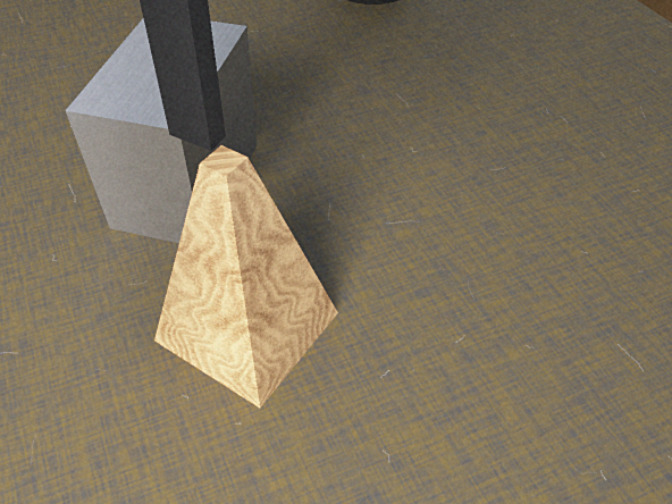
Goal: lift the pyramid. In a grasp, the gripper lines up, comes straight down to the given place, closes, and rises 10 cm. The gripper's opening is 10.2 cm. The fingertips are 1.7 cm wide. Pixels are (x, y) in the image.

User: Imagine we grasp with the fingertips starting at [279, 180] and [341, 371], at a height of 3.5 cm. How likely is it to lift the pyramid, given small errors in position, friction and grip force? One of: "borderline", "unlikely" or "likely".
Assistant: unlikely
